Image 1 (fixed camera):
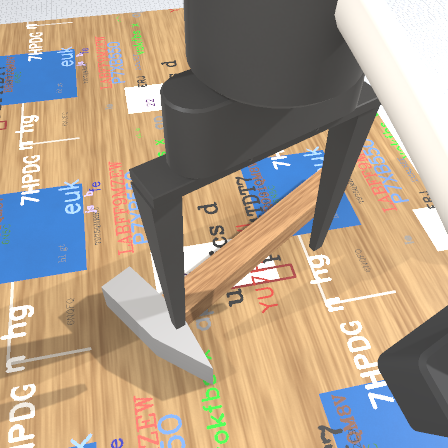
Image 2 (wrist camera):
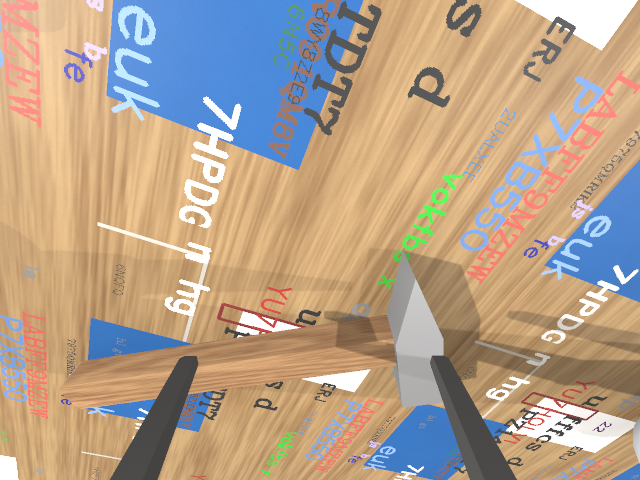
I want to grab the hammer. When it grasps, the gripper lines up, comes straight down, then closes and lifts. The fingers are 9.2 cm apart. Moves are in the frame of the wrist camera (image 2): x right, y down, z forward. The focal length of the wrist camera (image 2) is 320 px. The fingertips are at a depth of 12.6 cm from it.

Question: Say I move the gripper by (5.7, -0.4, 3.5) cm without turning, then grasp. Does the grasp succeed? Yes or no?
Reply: Yes
